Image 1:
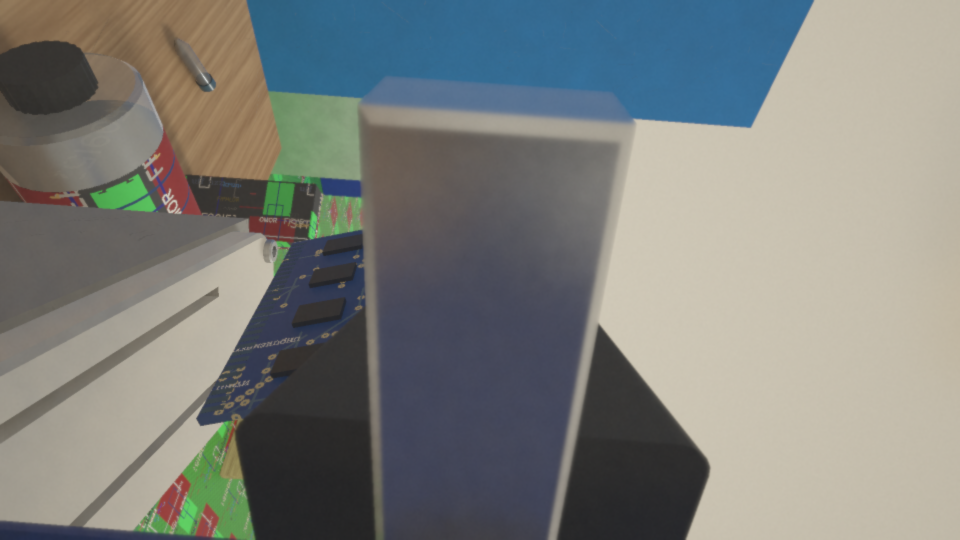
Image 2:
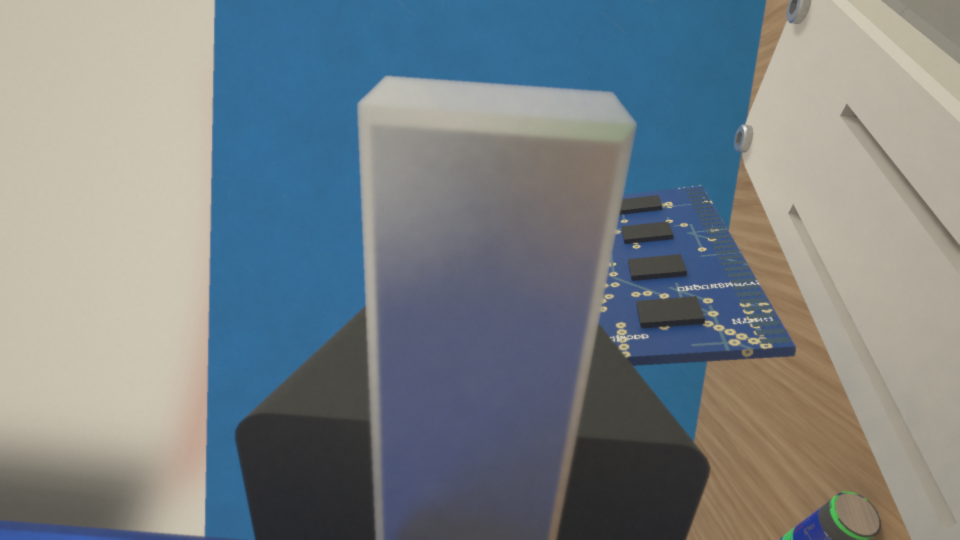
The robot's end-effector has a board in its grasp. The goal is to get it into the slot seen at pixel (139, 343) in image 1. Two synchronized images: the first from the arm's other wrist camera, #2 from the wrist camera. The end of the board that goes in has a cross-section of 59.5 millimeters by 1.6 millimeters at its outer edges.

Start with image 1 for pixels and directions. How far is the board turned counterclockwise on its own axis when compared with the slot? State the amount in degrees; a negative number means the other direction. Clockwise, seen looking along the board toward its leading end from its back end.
+14.5
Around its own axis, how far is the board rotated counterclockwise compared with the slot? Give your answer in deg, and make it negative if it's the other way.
+14.5
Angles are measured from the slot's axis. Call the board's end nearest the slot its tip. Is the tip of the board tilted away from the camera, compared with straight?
Yes
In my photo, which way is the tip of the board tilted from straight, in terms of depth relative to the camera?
Away from the camera
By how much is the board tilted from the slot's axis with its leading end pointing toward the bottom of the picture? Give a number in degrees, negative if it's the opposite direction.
+13.7
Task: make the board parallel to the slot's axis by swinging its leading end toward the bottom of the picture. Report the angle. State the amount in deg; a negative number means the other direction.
-13.7
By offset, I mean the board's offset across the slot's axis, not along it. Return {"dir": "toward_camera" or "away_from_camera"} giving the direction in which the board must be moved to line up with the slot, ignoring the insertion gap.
{"dir": "toward_camera"}
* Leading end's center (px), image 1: (256, 313)
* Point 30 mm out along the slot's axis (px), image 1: (321, 355)
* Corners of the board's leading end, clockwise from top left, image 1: (290, 244), (293, 250), (201, 422), (197, 414)
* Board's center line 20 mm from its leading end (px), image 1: (356, 295)
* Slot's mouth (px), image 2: (850, 327)
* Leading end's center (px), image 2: (737, 249)
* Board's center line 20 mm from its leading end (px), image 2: (620, 260)
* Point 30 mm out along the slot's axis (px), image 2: (653, 307)
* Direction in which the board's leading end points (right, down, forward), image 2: [0.97, -0.09, -0.20]
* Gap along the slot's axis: 13.0 mm
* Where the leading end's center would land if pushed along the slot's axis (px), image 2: (812, 256)
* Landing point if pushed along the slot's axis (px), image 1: (188, 308)
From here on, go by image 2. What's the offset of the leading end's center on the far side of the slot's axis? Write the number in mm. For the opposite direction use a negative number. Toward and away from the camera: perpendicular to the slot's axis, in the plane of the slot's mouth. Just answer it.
+12.9
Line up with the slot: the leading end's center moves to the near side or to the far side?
Near side
